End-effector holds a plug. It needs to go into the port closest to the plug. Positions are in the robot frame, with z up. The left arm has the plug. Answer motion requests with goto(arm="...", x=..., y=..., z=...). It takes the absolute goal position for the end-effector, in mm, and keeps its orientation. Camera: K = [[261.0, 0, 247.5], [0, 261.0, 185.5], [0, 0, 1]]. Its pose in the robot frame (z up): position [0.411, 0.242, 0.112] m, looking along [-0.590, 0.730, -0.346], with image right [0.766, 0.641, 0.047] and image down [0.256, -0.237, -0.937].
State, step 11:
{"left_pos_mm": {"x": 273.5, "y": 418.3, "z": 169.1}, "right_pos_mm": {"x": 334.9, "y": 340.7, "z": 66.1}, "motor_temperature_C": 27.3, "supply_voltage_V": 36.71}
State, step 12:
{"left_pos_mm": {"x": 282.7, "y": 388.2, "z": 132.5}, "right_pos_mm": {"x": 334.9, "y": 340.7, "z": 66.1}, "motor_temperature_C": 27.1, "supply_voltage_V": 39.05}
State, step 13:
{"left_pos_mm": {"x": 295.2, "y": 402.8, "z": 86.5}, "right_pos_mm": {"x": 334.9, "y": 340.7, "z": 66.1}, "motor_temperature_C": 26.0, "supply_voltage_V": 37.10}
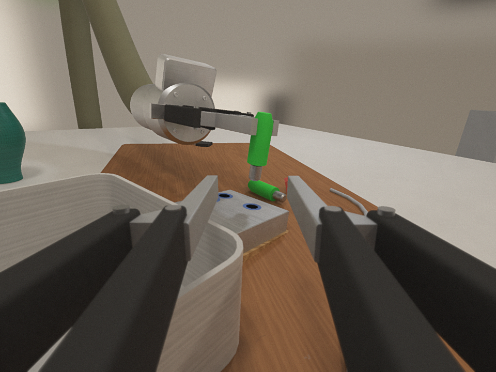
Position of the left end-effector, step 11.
{"x": 273.5, "y": 418.3, "z": 169.1}

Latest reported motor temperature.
26.0 C
